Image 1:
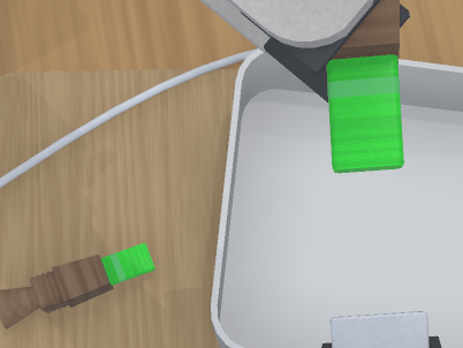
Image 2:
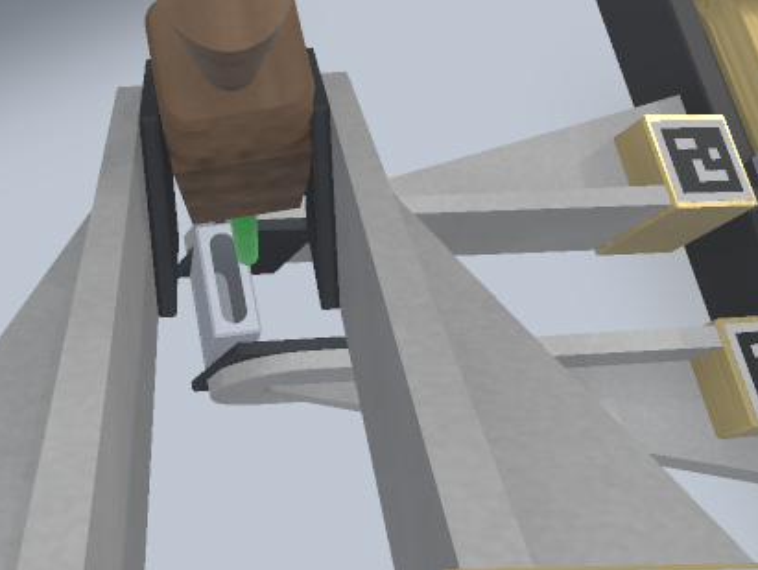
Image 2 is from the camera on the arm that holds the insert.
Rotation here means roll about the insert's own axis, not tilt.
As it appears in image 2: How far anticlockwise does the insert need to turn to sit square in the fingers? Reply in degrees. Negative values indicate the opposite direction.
-6.2
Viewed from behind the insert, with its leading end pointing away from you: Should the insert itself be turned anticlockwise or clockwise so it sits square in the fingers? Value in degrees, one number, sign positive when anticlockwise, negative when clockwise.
-6.2
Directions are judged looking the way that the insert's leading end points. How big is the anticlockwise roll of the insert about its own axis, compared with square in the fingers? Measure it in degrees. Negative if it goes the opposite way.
+6.2
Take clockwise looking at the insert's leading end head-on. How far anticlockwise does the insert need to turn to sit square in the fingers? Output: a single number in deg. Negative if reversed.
+6.2
